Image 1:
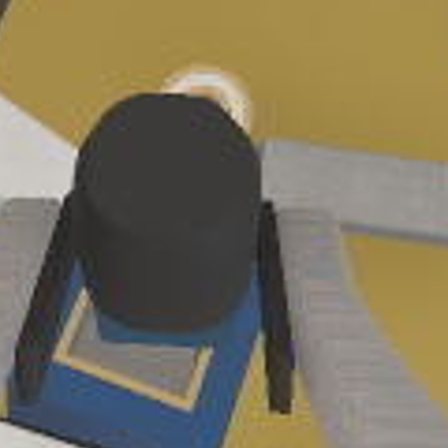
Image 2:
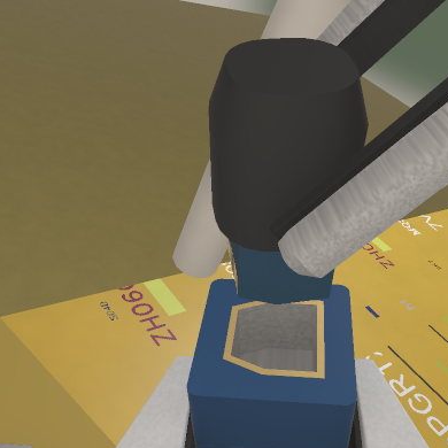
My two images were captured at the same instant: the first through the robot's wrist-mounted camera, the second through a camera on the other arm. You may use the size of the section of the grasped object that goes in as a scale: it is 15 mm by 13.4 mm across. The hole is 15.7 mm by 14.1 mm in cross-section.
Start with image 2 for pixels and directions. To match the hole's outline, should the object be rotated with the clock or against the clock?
with

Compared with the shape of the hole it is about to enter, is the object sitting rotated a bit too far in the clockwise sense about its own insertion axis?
No

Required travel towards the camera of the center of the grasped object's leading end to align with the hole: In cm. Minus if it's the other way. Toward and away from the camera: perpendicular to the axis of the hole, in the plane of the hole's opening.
0.18

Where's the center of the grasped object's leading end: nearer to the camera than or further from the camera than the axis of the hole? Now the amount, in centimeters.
0.18 cm further

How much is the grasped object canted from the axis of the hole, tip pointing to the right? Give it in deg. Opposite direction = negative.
-2

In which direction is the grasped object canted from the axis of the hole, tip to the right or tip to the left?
left

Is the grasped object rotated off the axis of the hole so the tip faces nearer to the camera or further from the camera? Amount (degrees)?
6 deg further

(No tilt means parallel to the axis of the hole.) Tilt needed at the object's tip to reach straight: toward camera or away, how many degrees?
Toward, 6°

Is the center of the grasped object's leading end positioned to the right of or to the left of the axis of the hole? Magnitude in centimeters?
0.03 cm left

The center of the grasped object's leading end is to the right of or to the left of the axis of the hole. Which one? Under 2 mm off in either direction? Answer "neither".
neither
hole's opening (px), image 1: (144, 325)
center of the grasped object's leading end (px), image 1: (170, 290)
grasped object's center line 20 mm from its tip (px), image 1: (167, 220)
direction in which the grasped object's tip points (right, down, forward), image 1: [0.00, 0.50, 0.86]
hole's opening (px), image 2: (275, 334)
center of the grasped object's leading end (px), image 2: (274, 269)
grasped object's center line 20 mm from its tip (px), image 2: (283, 162)
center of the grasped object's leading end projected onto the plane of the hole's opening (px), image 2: (274, 326)
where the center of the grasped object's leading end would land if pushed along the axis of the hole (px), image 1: (158, 327)

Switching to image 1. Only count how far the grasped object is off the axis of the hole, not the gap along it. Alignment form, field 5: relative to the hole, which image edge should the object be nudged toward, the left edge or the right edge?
Left edge

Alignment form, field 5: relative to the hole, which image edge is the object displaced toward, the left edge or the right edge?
Right edge
